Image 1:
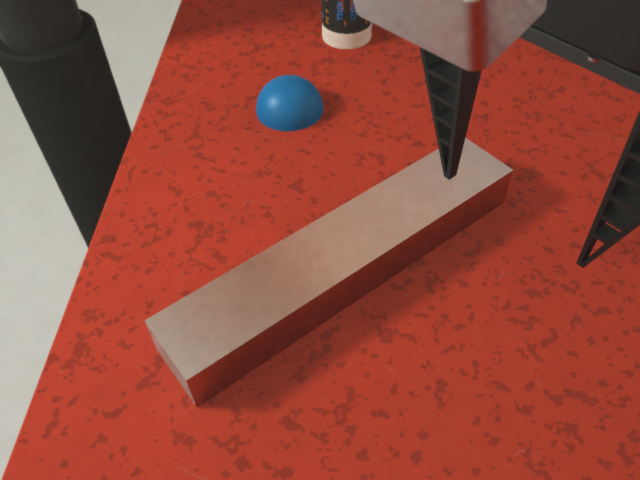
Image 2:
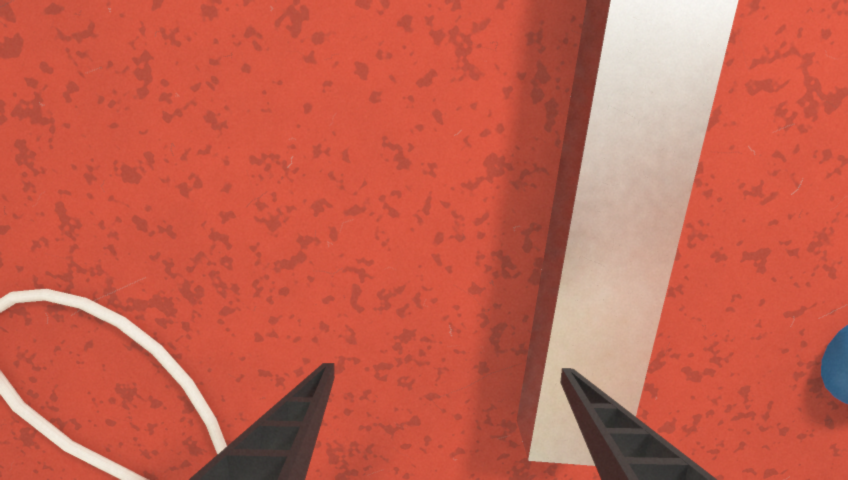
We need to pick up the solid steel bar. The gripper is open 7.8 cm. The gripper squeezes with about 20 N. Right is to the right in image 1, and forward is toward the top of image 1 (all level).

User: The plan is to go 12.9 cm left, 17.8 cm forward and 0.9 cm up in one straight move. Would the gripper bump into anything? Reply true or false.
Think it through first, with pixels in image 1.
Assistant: Path of the gripper's tip: (512, 216) to (273, 21)
Height above the table: 7.1 cm to 8.0 cm
Nothing is in the way.
Answer: false
